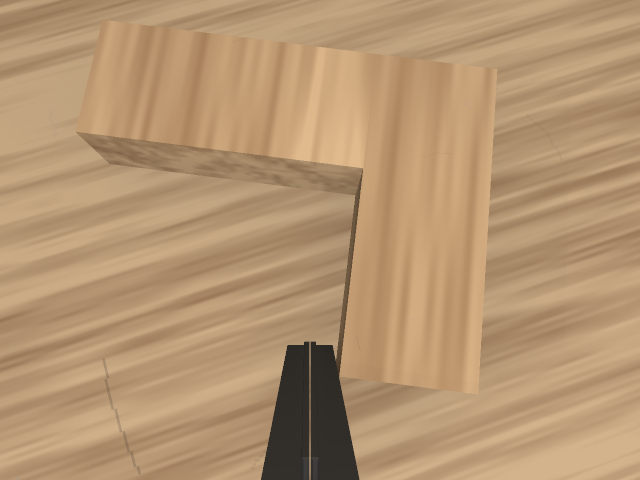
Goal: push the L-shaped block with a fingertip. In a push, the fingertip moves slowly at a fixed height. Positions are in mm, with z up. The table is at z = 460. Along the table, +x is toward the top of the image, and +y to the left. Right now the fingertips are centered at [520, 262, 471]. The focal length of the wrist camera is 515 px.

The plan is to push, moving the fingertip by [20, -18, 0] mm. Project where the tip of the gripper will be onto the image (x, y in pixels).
[384, 279]

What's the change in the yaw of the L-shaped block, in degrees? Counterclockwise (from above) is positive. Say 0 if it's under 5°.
16
